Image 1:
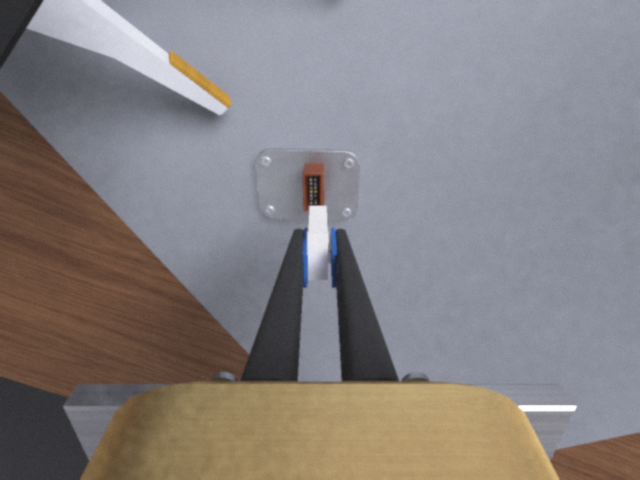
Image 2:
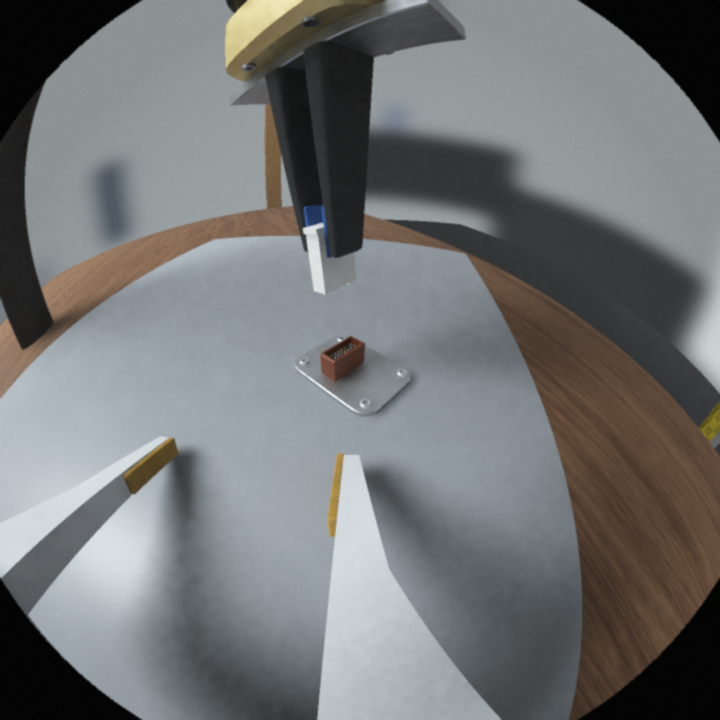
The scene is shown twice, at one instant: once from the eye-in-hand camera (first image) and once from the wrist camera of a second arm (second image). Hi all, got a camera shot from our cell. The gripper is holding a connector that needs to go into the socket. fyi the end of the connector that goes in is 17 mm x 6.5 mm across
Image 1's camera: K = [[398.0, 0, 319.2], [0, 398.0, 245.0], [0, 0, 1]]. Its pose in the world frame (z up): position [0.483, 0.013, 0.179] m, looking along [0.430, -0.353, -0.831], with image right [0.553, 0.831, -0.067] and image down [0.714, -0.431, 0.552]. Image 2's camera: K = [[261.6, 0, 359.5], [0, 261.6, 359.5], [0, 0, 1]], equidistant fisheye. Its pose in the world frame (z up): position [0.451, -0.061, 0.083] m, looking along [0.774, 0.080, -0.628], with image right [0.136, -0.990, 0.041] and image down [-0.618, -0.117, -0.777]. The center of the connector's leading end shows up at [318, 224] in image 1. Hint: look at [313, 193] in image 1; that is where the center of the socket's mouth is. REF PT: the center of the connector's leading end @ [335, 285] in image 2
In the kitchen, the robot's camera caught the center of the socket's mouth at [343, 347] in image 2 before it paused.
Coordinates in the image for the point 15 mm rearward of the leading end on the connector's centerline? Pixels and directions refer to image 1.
[318, 243]
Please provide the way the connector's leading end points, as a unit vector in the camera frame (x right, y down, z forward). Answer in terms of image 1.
[0.00, -0.50, 0.87]
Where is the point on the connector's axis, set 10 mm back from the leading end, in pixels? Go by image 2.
[333, 261]
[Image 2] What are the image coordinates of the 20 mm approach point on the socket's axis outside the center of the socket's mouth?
[343, 307]
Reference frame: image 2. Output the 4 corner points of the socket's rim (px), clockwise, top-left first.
[323, 353], [350, 336], [362, 342], [334, 360]
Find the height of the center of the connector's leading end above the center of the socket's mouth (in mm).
28.4
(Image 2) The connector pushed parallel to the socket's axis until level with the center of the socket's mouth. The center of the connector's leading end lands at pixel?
[336, 343]
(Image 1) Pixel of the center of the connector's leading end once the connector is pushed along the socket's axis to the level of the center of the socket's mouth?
[322, 193]
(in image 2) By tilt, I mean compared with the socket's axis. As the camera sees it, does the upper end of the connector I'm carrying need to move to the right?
Yes
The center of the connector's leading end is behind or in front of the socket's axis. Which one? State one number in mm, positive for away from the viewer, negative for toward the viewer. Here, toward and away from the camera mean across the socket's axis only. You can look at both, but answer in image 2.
3.1
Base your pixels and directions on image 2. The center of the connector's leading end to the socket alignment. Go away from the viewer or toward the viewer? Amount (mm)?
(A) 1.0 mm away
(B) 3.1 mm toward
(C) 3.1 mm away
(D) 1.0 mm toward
B
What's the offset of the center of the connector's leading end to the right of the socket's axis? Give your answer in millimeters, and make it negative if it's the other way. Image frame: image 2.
-3.1
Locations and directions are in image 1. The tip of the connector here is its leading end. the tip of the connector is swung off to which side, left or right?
left
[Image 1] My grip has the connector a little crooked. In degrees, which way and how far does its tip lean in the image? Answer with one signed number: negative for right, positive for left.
3°
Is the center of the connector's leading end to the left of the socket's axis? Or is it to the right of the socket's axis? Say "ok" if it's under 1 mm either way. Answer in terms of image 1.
right
